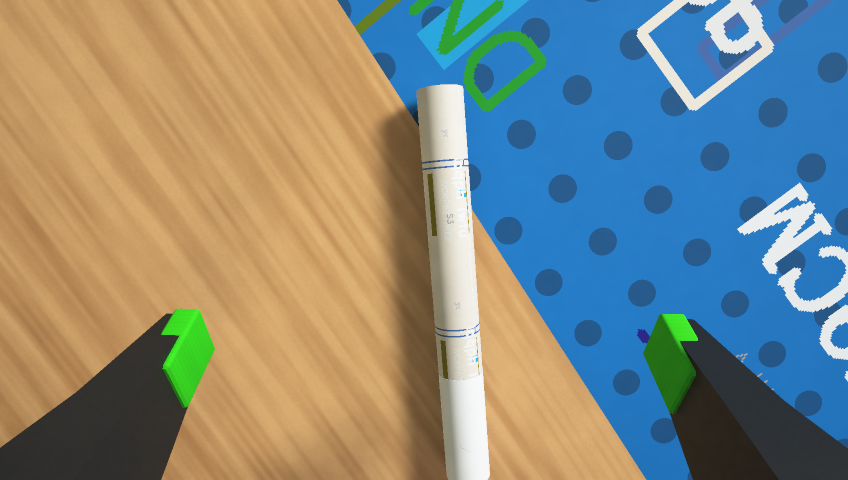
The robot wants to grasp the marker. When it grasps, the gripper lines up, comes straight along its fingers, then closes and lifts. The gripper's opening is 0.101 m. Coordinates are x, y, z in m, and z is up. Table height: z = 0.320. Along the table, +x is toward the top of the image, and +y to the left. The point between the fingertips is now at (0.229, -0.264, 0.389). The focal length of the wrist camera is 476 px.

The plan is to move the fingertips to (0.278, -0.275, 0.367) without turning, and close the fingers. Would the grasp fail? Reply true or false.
true

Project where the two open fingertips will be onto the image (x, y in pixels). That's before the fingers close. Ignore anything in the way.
(278, 121) and (664, 124)

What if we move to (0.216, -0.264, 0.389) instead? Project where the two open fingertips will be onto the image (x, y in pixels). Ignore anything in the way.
(211, 383) and (646, 388)

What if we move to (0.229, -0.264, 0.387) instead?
(213, 325) and (645, 330)

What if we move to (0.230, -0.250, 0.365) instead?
(198, 299) and (560, 302)

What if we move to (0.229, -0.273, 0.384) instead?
(254, 322) and (676, 327)

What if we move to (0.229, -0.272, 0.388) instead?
(246, 327) and (682, 331)

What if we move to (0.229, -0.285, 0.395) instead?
(294, 338) and (764, 343)

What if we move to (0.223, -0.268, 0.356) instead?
(273, 313) and (609, 317)
